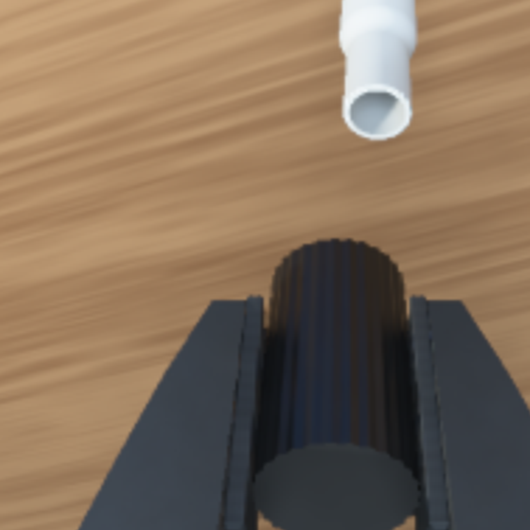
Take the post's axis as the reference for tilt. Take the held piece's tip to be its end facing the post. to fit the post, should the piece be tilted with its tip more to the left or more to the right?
right
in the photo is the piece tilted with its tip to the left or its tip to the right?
left
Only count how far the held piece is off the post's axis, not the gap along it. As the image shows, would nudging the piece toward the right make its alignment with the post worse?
No
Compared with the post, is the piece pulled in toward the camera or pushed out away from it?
Pulled in
